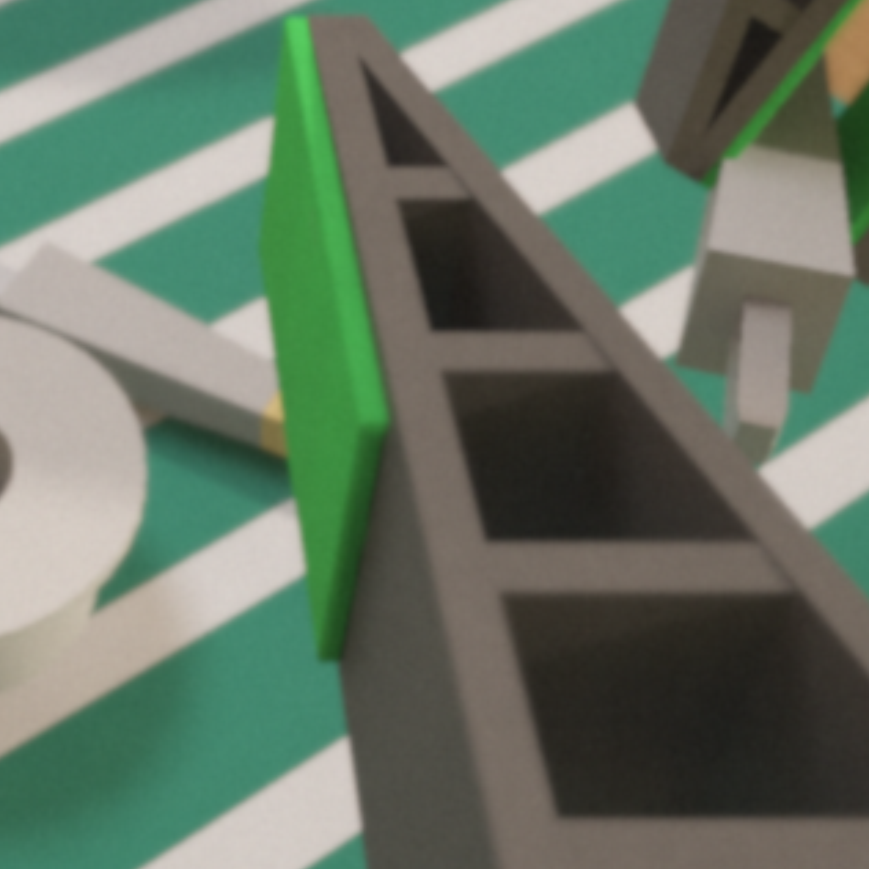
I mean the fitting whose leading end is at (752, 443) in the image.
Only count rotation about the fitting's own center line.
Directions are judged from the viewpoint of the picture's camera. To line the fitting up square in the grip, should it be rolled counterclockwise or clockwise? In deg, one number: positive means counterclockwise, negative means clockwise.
-26
